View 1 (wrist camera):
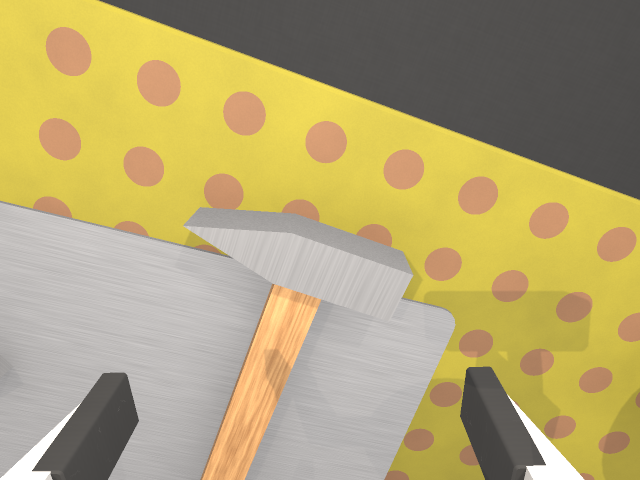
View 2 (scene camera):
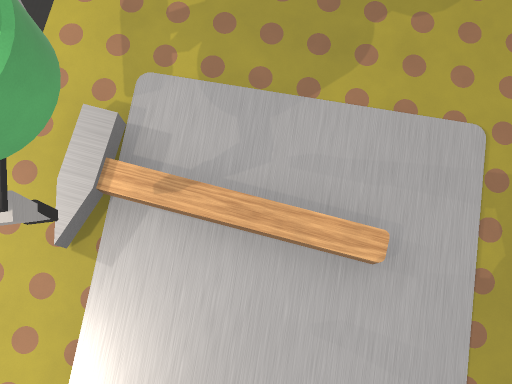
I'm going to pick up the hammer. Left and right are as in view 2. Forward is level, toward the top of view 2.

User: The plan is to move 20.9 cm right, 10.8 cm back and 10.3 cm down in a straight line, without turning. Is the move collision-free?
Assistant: No.
